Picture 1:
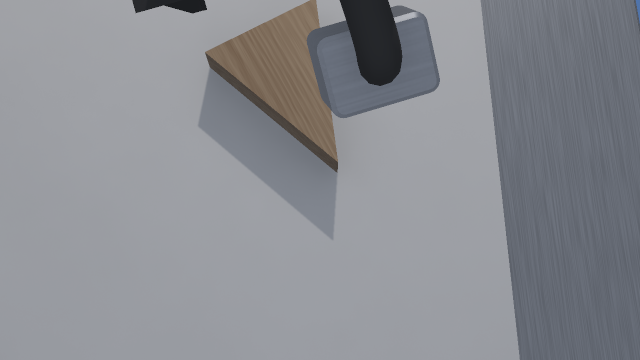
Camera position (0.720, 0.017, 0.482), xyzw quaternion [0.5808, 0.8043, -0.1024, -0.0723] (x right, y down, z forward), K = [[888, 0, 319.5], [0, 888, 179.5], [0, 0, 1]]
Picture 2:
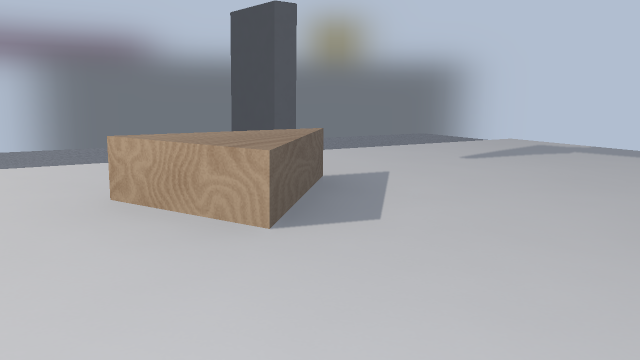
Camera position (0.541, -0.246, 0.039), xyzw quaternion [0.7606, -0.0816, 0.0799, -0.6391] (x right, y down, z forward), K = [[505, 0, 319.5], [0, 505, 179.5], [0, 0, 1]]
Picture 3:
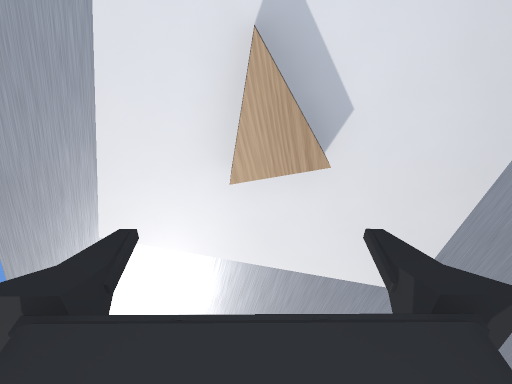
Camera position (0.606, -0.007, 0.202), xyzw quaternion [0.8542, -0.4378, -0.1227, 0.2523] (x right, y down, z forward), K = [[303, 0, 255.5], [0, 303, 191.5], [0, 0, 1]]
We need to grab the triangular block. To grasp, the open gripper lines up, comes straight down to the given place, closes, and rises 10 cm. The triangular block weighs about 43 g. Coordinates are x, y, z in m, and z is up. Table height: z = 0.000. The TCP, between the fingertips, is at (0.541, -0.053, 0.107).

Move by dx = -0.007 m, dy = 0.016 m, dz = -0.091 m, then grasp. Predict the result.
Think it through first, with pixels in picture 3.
Open fingertips: (154, 136) and (294, 137)
Their height above the table: 0.016 m
Way in: a finger hits the triangular block at (298, 144).
Answer: A finger hits the triangular block on the way in.

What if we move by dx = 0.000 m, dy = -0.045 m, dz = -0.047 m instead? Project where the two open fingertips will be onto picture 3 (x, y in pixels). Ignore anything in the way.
(237, 214) and (392, 214)

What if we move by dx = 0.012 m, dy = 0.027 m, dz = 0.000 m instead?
(81, 177) and (336, 178)

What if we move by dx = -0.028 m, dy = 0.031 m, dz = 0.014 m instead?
(16, 267) and (262, 267)

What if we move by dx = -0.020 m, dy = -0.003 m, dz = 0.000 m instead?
(126, 265) and (335, 264)

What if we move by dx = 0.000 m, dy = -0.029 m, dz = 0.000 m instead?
(200, 262) and (409, 262)

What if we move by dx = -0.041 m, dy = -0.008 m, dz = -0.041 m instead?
(143, 237) and (299, 236)

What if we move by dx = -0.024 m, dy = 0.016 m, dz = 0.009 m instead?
(67, 268) and (297, 267)

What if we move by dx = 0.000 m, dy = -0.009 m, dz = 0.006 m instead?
(155, 253) and (385, 253)
